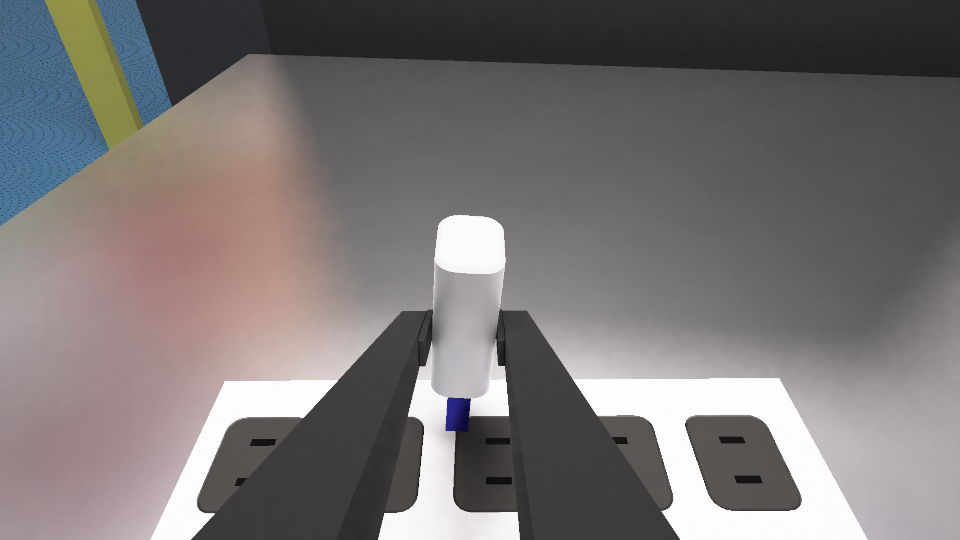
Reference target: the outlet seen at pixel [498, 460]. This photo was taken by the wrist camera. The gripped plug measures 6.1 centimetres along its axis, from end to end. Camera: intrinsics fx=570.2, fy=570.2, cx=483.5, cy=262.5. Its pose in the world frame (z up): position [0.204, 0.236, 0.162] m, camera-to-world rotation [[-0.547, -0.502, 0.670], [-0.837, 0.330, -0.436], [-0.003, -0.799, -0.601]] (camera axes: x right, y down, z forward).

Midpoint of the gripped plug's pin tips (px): [457, 411]
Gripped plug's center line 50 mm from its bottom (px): [467, 276]
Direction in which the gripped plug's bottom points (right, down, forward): [-0.08, 0.80, 0.59]
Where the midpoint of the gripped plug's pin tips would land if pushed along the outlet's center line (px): [457, 425]
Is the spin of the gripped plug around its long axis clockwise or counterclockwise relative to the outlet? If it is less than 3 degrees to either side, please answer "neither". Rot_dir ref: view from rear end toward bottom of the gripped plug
neither
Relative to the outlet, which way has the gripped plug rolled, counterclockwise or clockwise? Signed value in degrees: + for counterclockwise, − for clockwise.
0.0
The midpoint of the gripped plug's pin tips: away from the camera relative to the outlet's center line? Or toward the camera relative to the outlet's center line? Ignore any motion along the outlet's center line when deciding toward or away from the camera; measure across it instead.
Away
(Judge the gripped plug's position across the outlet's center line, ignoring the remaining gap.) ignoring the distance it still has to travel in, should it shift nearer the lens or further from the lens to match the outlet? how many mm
nearer the lens, 12.1 mm
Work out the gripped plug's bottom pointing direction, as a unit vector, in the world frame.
[0.04, 0.07, -1.00]
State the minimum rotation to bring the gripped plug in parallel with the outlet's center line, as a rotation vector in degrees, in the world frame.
[-4, 2, 0]
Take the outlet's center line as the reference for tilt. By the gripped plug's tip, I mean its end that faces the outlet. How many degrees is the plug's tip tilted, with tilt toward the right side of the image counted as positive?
-4.7°
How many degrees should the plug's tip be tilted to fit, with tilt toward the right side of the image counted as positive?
4.7°
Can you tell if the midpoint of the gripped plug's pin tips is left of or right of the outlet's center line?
Left
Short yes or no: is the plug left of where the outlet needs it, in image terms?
Yes
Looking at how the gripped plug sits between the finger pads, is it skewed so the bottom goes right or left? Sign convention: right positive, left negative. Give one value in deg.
-4.7
